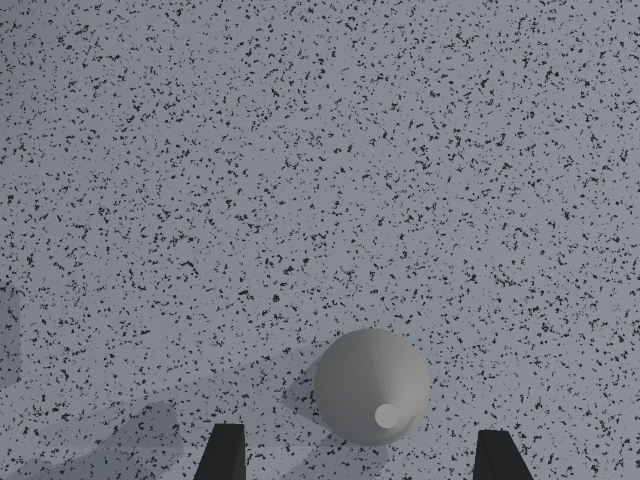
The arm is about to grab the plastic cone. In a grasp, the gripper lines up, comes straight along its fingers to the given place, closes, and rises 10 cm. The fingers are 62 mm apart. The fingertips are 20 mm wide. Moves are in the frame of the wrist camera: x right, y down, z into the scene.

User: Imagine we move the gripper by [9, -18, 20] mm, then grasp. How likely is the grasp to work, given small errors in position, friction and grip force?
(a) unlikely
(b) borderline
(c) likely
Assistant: c

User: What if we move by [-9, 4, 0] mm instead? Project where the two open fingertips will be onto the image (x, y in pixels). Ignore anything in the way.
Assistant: [212, 468] and [442, 474]

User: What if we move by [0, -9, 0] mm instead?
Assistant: [245, 420] and [474, 425]

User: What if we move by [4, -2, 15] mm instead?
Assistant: [265, 429] and [476, 435]
